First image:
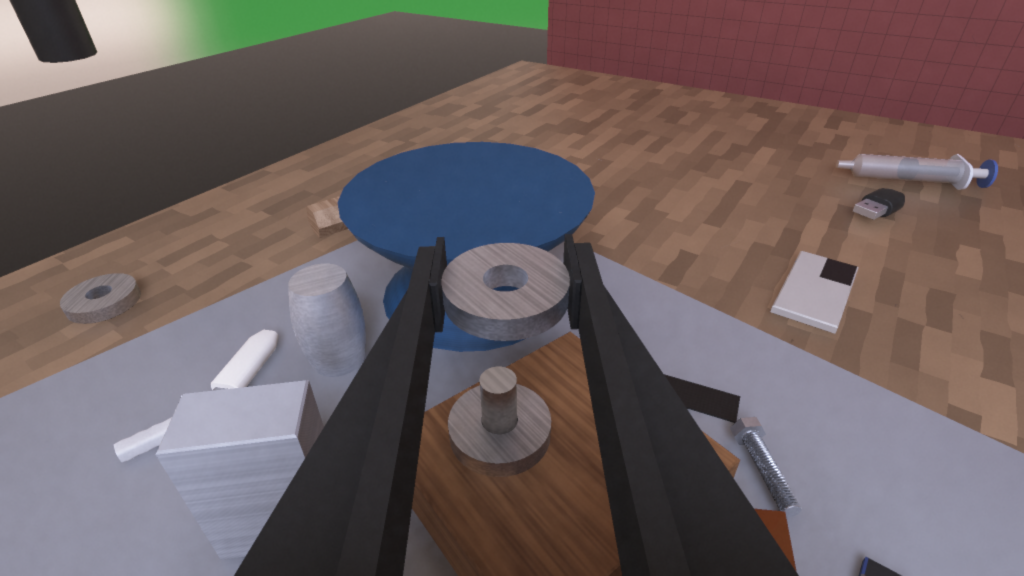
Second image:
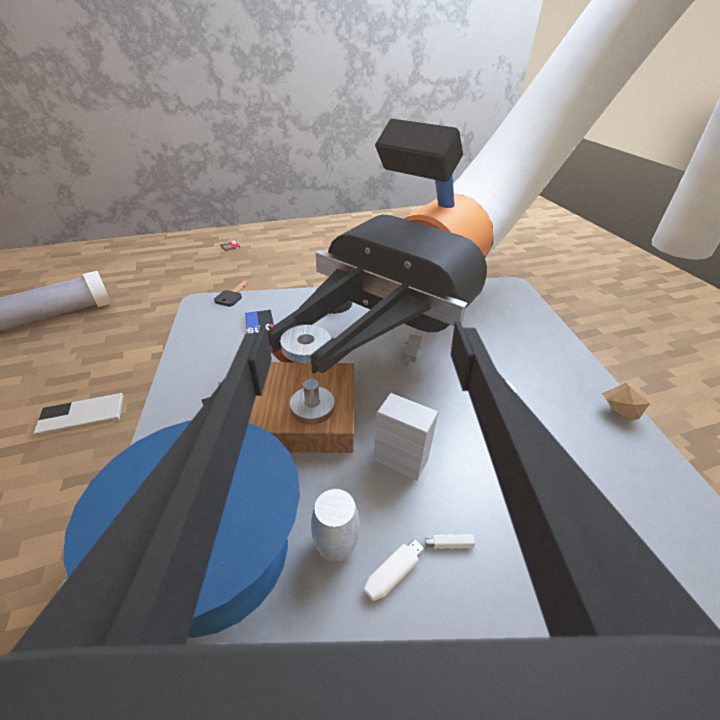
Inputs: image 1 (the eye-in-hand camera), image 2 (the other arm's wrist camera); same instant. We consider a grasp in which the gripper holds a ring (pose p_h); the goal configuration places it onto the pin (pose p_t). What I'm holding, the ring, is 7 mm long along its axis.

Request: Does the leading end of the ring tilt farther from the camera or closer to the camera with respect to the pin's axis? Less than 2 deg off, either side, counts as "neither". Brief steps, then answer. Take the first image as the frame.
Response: If it were straight, the ring would be seen about 52° from end-on
It's seen about 51° from end-on
Its tail end leans 52 - 51 = 1° closer to the camera, so its leading end points farther from the camera
Final answer: neither
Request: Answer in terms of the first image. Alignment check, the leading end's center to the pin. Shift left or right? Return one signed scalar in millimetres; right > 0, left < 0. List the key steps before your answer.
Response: Leading end at (505, 299), pin at (498, 379)
Gap along the axis ≈ 28.9 mm
Pushed straight on, it lands at (507, 382)
Its miss has a component of 9.6 px right
Scale that way ≈ 3.64 px/mm
Offset = 9.6 / 3.64 = 2.6 mm
Final answer: -2.6
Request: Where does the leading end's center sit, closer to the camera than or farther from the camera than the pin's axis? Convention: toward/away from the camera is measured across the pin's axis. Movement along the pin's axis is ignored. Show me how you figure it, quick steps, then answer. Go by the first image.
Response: The first image: leading end at (505, 299), pin at (498, 379)
The second image: leading end at (306, 347), pin at (310, 384)
Let g be the gap along the axis, d the offset away from the first image's camera, and s the offset to the right in the first image
s ≈ 2.6 mm
In the first image it looks 19.2 mm out along the axis: 0.7 g + 0.72 d - 0.01 s = 19.2
In the second image it looks 22.8 mm out along the axis: 0.72 g - 0.5 d + 0.47 s = 22.8
Solving: g = 29.0 mm, d = -1.5 mm
Final answer: closer
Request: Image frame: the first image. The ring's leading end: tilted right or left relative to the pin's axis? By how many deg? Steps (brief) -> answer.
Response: Leading end at (505, 299)
10 mm back along its center line: (505, 265)
If it were straight, that would be at (505, 265)
The difference has a component of 0.0 px right
At about 4.3 px/mm, that's 0.0 / 4.3 = 0.0 mm
Its tail end leans asin(0.0 / 10) = 0° that way
Final answer: 0 deg
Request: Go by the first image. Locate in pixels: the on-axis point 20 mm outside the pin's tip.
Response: (496, 324)
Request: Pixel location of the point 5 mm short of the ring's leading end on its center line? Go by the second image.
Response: (305, 341)
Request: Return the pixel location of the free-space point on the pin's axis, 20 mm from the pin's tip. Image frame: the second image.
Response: (309, 361)
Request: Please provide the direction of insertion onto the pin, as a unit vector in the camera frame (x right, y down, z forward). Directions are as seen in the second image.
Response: [-0.02, 0.76, 0.65]
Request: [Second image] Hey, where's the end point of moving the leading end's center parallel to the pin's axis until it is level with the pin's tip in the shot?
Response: (309, 381)
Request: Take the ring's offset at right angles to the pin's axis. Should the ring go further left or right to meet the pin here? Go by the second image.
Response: right
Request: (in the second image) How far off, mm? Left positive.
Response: 1.0 mm
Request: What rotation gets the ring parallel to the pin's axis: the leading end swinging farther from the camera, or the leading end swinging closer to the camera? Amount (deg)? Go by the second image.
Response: farther, 1 deg
